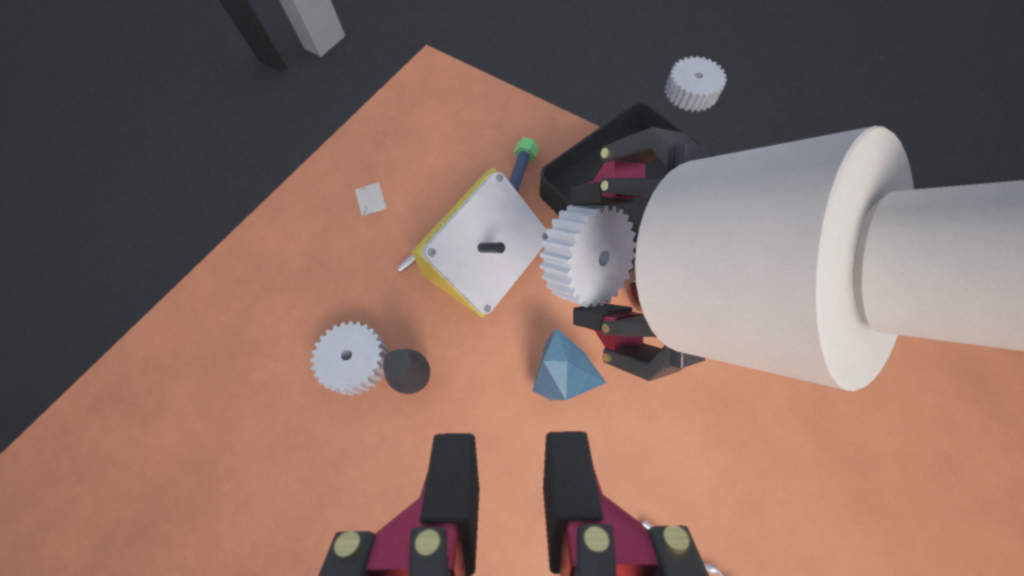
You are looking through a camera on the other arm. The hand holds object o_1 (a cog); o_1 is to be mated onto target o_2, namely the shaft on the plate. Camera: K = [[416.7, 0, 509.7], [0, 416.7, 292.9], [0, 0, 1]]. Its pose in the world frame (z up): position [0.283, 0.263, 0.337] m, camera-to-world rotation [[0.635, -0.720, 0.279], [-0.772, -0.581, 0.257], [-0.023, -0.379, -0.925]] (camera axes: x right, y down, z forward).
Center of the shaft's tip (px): (500, 247)
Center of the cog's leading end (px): (575, 252)
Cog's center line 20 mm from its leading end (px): (603, 258)
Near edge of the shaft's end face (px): (495, 247)
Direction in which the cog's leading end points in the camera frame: [-0.61, -0.24, 0.75]
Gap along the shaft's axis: 88.9 mm
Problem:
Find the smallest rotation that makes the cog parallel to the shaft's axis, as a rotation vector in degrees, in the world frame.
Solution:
[-11, 1, 1]
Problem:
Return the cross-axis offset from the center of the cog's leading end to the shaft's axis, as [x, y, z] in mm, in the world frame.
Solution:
[3.4, 0.2, 0.0]
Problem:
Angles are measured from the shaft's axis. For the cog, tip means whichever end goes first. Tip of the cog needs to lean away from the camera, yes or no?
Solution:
Yes
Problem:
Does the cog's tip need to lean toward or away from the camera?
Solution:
It needs to lean away from the camera.
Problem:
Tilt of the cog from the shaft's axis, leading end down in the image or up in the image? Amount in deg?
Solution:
Up, 9 deg
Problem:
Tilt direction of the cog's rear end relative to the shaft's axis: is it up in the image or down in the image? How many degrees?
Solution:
Down, 9 deg
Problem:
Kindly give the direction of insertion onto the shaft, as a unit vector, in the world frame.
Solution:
[-0.03, 0.68, -0.73]
